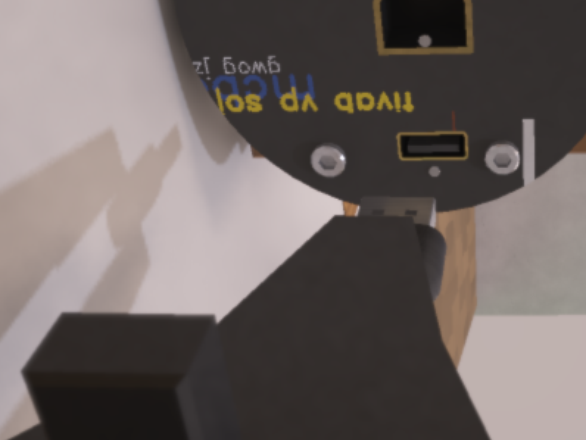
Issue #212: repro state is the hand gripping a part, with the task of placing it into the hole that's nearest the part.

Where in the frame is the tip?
(399, 208)
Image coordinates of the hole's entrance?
(432, 146)
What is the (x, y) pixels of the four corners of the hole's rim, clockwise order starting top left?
(399, 134), (464, 133), (465, 157), (401, 158)
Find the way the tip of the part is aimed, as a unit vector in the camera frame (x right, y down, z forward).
[0.03, -0.57, 0.82]
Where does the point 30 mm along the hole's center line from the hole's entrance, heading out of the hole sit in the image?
(417, 225)
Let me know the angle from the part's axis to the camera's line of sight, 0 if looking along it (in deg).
29°
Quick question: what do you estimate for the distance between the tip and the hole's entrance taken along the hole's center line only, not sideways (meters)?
0.024 m
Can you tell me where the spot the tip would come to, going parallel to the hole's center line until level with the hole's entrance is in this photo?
(414, 145)
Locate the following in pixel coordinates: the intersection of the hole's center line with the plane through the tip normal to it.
(420, 208)
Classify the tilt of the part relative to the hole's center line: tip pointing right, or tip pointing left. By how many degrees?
0°
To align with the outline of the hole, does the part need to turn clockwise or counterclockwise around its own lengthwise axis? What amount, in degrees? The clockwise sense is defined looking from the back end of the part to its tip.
counterclockwise, 2°
